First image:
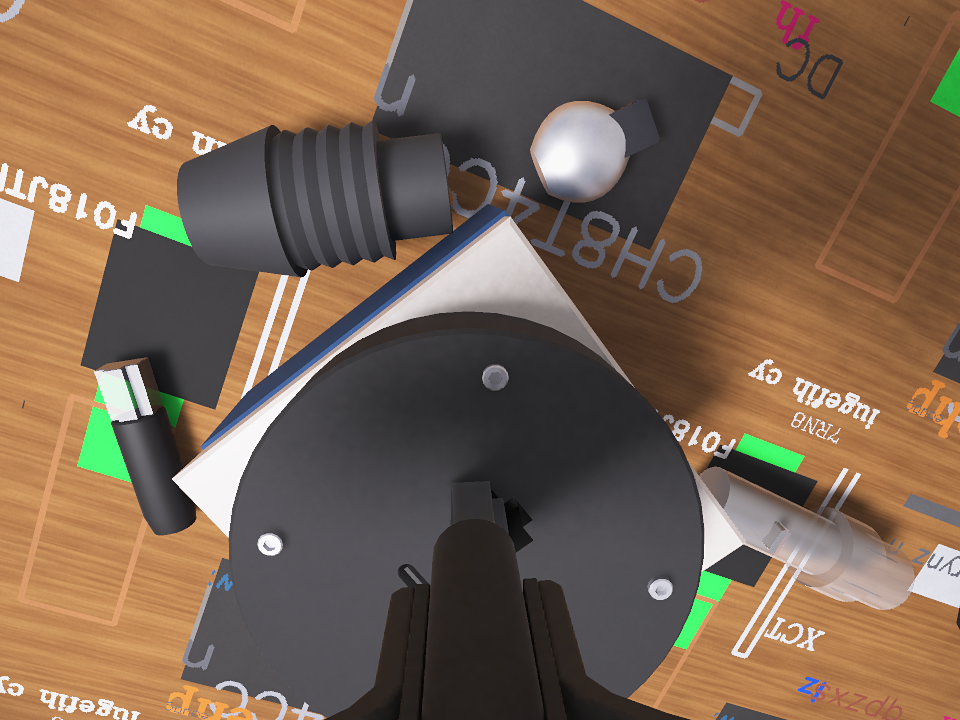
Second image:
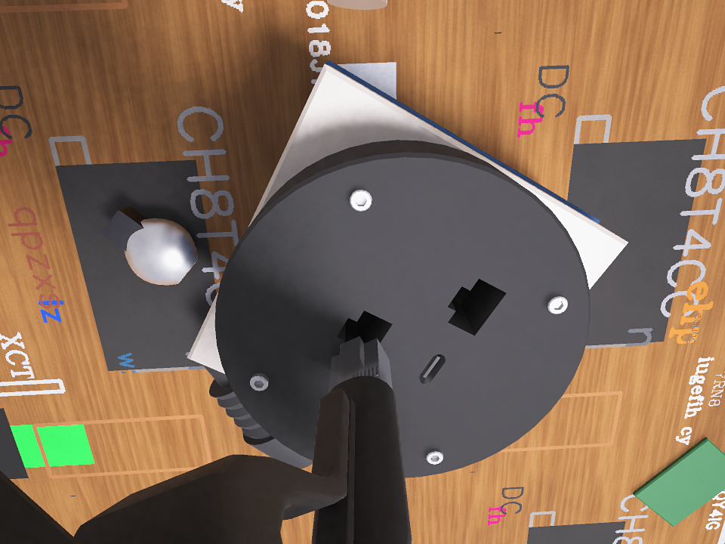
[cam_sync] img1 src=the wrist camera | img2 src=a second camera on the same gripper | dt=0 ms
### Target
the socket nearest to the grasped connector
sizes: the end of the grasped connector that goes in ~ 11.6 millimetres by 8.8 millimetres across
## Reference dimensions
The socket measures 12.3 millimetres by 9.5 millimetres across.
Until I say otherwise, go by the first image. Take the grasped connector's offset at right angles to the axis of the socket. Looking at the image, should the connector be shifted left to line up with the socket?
No
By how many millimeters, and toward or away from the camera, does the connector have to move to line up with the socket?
3.4 mm away from the camera.
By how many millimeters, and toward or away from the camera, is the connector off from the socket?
3.4 mm toward the camera.
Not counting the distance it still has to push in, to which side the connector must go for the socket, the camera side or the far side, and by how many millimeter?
To the far side, 3.4 mm.
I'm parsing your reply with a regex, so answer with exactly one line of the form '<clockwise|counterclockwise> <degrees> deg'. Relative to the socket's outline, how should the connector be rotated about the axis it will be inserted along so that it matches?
counterclockwise 35 deg
